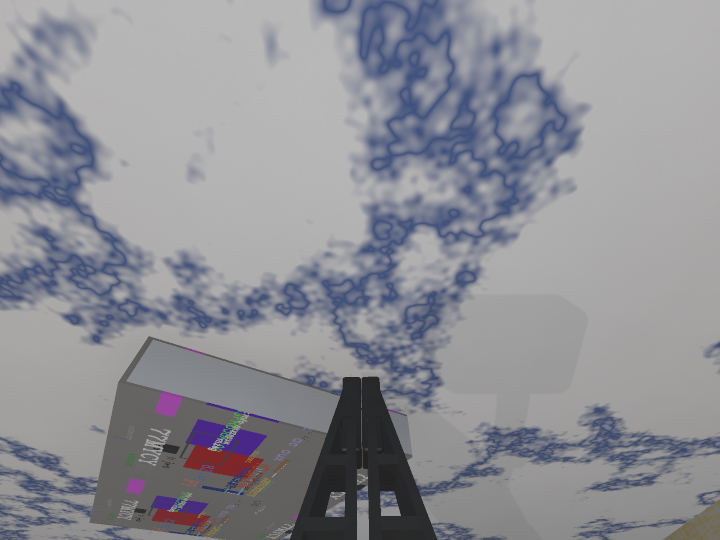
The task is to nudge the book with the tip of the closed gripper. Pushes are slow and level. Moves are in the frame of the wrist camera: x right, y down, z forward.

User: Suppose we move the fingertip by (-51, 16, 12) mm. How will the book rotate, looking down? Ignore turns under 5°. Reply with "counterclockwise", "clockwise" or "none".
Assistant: counterclockwise

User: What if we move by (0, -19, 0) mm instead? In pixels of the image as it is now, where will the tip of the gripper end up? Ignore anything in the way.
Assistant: (361, 341)
